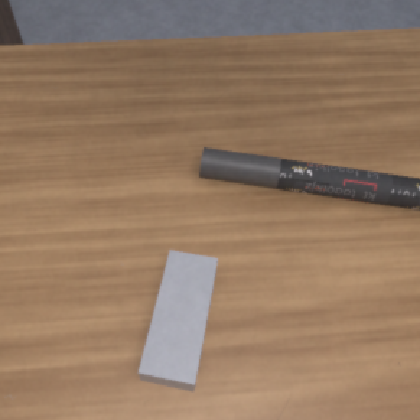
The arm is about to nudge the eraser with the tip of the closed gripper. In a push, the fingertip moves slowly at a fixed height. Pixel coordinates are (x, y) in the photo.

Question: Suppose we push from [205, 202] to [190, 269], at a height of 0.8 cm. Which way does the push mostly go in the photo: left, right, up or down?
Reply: down

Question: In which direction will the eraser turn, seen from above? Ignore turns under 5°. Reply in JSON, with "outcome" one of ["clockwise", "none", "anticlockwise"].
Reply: {"outcome": "none"}
